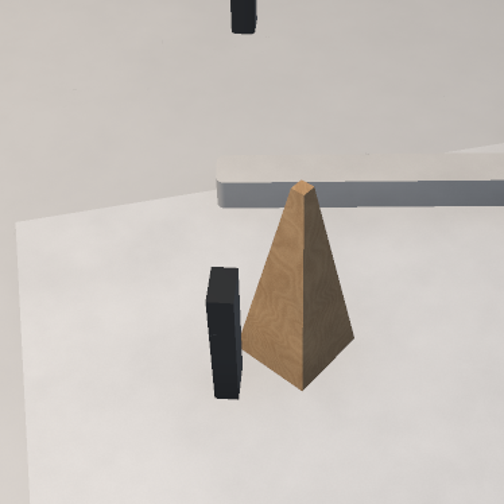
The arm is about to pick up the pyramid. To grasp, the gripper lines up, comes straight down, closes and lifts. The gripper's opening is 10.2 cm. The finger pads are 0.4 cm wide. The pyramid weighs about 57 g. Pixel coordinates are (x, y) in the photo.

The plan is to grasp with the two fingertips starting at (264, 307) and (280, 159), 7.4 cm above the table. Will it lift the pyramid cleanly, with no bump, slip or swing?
No.
